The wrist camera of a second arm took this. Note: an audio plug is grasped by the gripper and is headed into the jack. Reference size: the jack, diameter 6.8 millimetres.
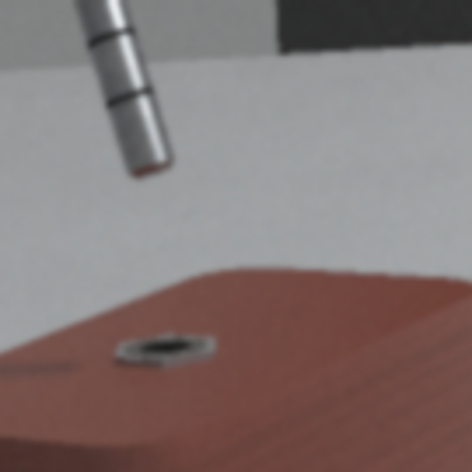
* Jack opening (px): (165, 347)
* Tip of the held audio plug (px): (153, 174)
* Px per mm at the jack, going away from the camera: 1.8
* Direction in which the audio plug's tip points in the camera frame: [0.31, 0.94, 0.15]
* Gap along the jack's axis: 21.5 mm
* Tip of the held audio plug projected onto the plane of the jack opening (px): (165, 345)
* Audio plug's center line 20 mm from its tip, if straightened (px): (141, 5)
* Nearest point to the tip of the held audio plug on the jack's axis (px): (153, 175)

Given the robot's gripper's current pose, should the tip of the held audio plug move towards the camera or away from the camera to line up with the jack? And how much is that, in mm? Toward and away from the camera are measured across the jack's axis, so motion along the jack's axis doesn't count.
Towards, 0.8 mm

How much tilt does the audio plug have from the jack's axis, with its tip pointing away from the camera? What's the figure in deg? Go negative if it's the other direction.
-15

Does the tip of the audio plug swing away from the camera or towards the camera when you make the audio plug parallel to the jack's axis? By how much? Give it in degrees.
Away, 15 degrees

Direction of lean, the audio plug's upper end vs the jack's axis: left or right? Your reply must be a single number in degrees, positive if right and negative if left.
-14

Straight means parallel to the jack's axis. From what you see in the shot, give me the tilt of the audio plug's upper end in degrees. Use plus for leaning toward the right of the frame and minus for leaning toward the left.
-14°
